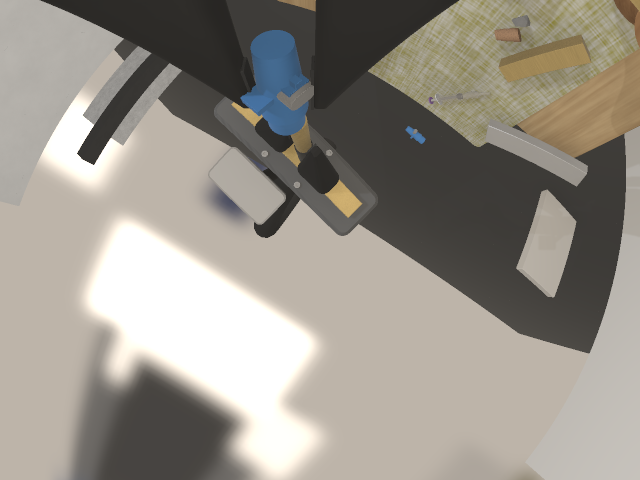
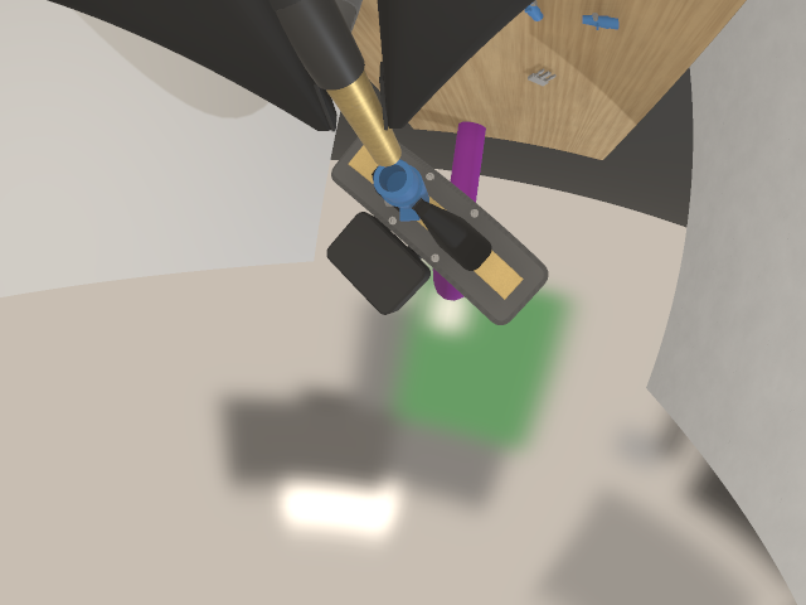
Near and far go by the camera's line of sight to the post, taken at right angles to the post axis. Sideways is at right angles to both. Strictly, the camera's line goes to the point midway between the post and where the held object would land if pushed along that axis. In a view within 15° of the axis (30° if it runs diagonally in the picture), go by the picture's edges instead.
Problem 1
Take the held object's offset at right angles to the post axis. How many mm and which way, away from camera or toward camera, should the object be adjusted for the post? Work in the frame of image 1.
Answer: 2.2 mm away from the camera.

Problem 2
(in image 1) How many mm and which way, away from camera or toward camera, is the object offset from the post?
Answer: 2.2 mm toward the camera.

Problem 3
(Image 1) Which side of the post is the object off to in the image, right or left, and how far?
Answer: Left, 3.2 mm

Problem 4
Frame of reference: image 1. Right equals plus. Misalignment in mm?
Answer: -3.2 mm

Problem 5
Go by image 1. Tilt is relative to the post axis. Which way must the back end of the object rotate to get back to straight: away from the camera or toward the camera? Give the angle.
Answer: Toward the camera, 7°

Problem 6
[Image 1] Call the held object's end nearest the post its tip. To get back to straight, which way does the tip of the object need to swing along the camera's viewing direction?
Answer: Away from the camera

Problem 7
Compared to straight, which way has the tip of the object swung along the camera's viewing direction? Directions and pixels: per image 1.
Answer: Toward the camera

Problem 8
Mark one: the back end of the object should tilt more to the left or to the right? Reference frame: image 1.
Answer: left

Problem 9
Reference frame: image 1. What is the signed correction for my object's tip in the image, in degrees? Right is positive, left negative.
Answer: 4°
